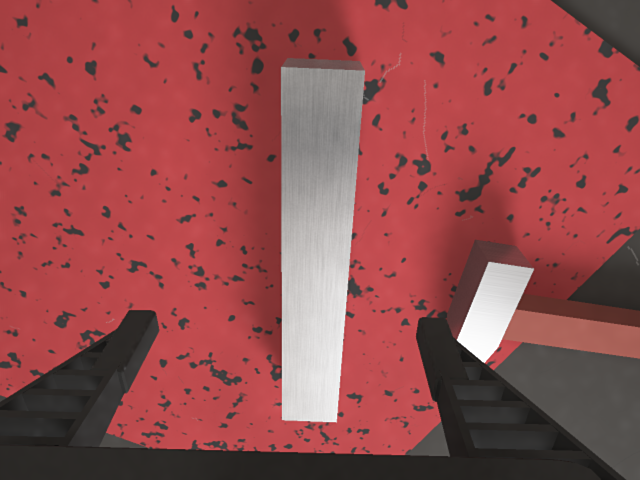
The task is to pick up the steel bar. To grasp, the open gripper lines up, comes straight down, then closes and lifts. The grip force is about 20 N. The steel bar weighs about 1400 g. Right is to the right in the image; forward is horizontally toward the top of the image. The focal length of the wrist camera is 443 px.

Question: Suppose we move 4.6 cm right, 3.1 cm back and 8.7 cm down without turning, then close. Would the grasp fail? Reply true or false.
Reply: true

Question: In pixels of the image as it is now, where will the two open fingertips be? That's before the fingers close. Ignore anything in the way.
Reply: (315, 262) and (470, 266)

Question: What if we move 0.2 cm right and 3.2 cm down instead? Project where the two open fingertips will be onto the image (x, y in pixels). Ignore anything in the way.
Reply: (192, 267) and (406, 272)

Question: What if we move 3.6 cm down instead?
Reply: (189, 261) and (398, 266)
